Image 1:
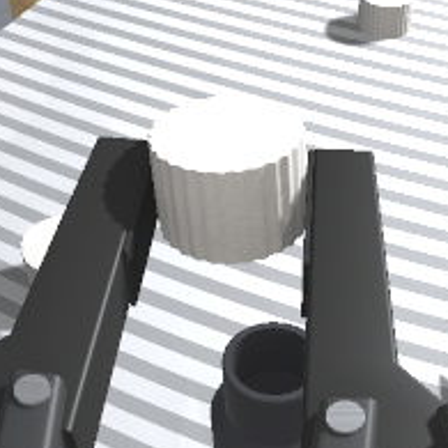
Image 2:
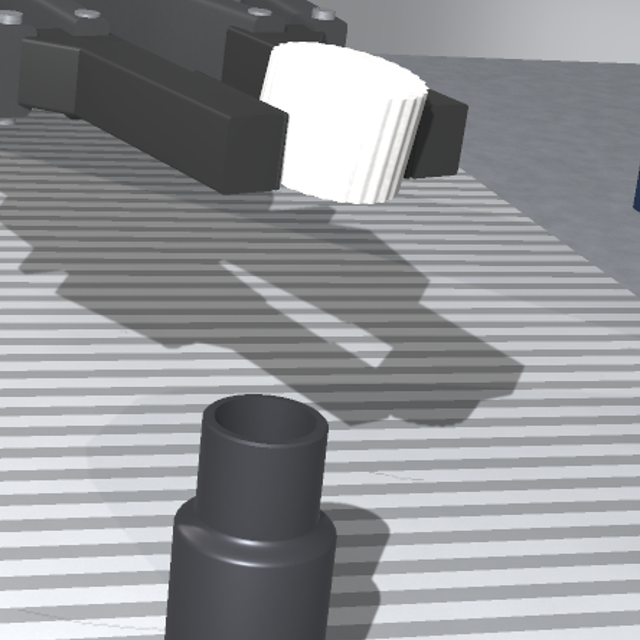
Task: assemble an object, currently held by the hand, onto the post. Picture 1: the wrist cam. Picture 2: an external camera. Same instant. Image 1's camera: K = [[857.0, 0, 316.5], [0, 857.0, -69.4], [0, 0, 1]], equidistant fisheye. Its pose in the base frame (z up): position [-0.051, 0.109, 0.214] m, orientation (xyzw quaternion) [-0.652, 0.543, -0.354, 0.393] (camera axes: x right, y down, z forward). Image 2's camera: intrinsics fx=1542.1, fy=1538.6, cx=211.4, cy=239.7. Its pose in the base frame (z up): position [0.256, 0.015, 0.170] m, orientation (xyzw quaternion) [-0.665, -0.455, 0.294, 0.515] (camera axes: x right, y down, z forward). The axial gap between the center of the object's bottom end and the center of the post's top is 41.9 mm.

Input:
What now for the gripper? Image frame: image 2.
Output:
Tilt the object's back end 9° left and 5° away from the camera, pivoting on its lower end. Shift the object 5 mm left and 4 mm toward the camera. Then slide it straight on.
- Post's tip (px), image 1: (274, 360)
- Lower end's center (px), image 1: (234, 218)
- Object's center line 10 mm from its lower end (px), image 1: (229, 169)
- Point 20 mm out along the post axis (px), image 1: (274, 300)
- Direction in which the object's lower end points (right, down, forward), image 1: [0.03, 0.96, 0.29]
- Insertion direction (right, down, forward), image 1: [-0.04, 0.90, 0.44]
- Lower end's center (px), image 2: (322, 170)
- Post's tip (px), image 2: (265, 418)
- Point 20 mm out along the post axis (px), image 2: (276, 305)
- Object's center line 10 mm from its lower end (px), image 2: (338, 113)
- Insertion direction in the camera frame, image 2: [-0.08, 0.95, 0.30]
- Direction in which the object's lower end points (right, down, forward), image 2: [-0.22, 0.90, 0.39]
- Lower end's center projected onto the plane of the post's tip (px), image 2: (297, 411)
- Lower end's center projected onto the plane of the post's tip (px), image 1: (240, 360)
